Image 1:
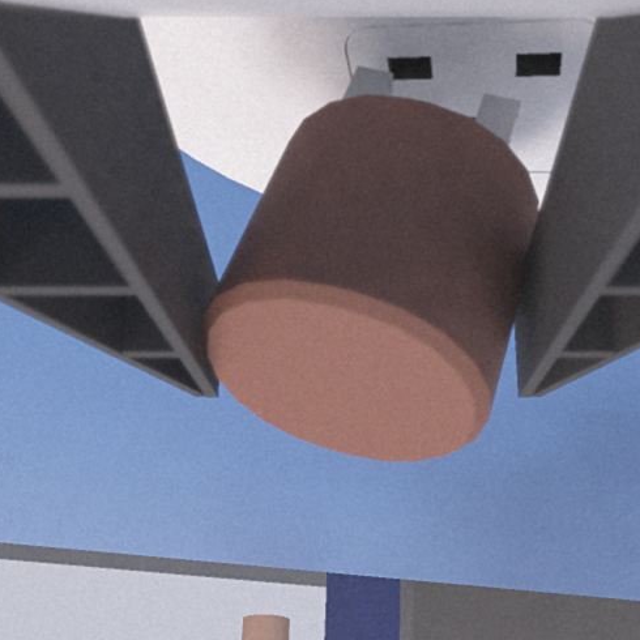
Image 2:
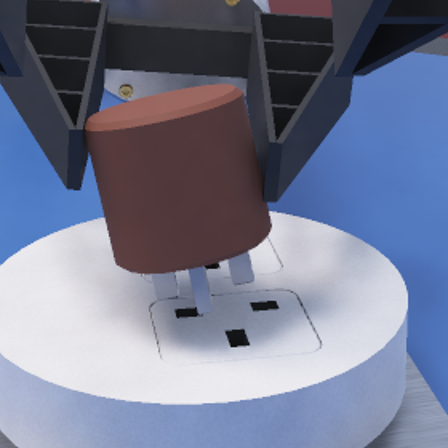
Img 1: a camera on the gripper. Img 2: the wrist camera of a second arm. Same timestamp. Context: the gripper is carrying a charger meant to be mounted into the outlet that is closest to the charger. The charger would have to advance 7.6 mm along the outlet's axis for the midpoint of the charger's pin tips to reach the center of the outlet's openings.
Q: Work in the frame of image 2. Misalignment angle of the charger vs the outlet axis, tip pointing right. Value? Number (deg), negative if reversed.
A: 11
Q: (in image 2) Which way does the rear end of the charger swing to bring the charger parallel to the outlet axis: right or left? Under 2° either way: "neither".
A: right
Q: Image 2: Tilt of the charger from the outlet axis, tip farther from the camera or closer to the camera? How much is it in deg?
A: 9° closer
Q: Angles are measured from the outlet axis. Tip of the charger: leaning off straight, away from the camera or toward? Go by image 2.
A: Toward
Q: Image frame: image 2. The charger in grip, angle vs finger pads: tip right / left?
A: right
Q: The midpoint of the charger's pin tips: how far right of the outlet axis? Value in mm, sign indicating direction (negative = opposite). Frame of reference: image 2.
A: -7.2
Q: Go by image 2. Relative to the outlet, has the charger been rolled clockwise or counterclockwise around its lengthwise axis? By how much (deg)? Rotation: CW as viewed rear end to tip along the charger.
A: 8° clockwise
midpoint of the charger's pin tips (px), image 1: [432, 135]
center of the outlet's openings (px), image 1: [475, 105]
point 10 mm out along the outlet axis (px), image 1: [472, 149]
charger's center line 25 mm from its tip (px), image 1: [395, 234]
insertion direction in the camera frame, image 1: [0.10, -0.92, 0.39]
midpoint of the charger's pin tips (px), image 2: [206, 300]
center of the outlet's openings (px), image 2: [232, 324]
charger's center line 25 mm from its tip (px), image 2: [186, 214]
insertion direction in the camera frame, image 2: [0.03, 0.96, 0.29]
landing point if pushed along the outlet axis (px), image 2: [206, 325]
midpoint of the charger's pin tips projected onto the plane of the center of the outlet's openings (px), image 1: [435, 101]
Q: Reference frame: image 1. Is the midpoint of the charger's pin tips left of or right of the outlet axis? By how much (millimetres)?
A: 7.2 mm left
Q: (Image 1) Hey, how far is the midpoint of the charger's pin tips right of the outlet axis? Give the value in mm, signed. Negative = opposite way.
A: -7.2
